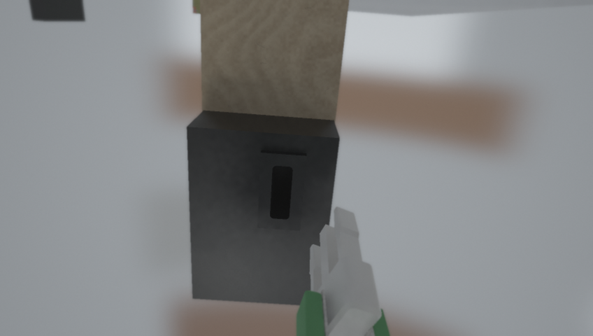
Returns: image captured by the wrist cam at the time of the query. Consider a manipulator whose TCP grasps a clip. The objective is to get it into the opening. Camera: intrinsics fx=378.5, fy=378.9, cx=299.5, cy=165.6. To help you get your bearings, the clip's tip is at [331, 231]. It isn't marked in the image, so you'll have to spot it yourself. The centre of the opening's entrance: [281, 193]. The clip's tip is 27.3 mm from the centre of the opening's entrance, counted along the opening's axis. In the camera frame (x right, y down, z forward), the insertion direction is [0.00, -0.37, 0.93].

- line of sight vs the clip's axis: 40.6°
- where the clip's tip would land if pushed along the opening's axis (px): [326, 195]

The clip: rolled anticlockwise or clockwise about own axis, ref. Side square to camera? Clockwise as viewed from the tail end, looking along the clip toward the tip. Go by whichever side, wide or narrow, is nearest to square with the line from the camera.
clockwise

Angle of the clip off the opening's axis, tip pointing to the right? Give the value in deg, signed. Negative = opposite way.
1.1

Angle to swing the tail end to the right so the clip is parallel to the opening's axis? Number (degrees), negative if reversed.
1.1

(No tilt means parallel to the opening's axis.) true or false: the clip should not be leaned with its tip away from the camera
false

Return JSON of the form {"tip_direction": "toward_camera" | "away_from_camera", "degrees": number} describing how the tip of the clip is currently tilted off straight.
{"tip_direction": "toward_camera", "degrees": 9.1}

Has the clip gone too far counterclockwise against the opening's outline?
No

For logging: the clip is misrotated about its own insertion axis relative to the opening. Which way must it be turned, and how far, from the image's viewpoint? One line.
counterclockwise 20.0 degrees

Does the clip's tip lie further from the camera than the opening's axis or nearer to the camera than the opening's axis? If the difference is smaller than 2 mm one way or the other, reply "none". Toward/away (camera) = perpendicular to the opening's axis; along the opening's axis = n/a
none

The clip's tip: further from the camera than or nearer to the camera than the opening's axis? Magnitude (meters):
further, 0.0015 m

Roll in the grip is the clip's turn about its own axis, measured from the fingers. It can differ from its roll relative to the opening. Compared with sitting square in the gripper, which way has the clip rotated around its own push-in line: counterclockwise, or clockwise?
It has rotated clockwise, by 7.8 degrees.

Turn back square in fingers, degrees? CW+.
-7.8°

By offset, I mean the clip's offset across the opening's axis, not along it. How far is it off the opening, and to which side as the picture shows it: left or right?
18.4 mm to the right

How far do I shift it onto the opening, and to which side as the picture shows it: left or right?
18.4 mm to the left
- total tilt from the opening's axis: 9.2°
